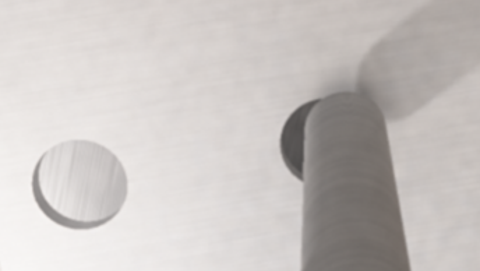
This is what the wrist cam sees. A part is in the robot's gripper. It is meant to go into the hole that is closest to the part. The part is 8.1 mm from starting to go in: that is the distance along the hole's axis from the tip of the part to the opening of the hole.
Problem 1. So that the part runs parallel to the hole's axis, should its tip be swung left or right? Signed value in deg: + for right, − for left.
1

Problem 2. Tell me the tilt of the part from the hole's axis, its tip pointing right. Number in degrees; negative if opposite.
-1

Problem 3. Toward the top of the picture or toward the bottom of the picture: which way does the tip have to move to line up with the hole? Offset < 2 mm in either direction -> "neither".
Down

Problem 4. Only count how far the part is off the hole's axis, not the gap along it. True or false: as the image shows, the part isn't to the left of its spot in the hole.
True

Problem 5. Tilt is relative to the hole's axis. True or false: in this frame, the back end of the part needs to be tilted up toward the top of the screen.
True
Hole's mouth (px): [326, 143]
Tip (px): [345, 129]
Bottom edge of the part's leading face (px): [346, 167]
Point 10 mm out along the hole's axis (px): [325, 156]
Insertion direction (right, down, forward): [-0.08, -0.16, 0.98]
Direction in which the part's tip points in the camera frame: [-0.10, -0.28, 0.95]
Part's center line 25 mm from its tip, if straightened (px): [346, 164]
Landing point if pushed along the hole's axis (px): [345, 120]
